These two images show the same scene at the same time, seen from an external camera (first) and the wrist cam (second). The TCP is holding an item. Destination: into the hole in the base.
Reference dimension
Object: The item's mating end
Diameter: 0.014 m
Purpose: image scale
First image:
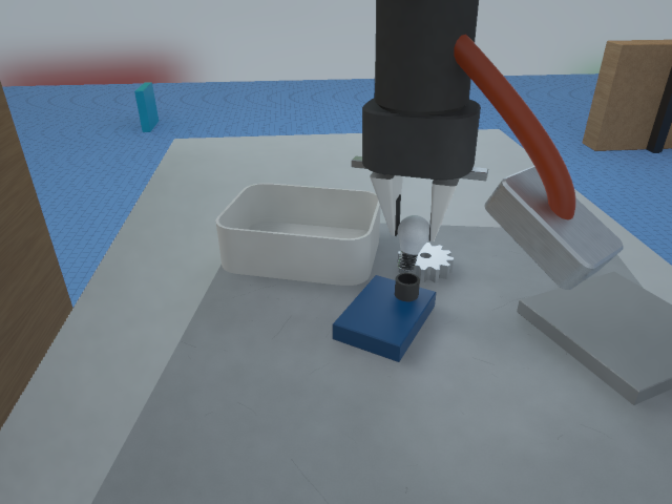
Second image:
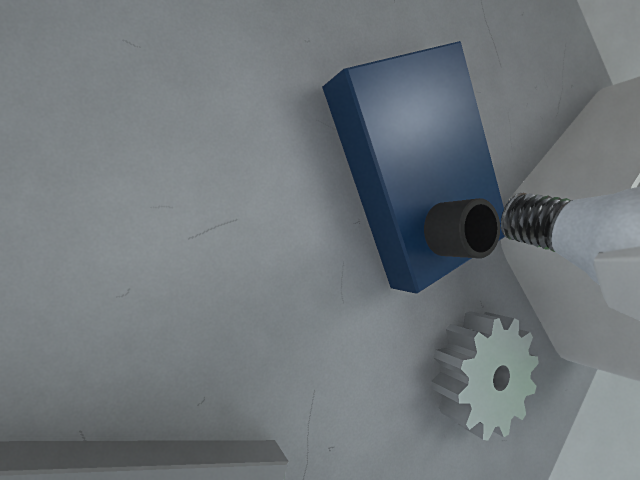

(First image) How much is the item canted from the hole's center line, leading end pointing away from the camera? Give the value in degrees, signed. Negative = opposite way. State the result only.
-13
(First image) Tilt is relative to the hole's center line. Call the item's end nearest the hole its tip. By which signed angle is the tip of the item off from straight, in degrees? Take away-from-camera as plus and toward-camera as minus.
-13°
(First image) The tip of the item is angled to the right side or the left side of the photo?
It is angled to the left side.
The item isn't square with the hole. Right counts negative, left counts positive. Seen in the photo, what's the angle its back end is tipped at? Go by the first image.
-8°
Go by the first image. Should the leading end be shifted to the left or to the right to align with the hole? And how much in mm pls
Right, 2.2 mm
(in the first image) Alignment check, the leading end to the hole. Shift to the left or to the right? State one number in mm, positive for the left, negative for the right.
-2.2
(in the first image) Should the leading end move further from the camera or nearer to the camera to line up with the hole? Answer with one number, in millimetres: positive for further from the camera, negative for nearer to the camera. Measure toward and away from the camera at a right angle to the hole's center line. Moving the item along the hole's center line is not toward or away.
+2.5
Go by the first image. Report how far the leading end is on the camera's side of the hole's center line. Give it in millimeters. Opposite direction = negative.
+2.5
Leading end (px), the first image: [405, 268]
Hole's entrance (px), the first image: [407, 278]
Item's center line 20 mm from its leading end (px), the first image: [411, 243]
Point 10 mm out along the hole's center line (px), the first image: [408, 267]
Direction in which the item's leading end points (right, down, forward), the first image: [-0.17, 0.93, 0.32]
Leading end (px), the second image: [515, 215]
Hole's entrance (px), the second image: [481, 228]
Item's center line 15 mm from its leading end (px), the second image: [573, 228]
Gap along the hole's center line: 11.1 mm
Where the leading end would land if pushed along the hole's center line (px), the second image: [481, 217]
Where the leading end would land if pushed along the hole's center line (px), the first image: [404, 280]
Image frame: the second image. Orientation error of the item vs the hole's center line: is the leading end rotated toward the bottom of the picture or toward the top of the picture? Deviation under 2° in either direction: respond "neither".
Up
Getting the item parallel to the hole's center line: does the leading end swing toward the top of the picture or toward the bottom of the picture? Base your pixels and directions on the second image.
Down
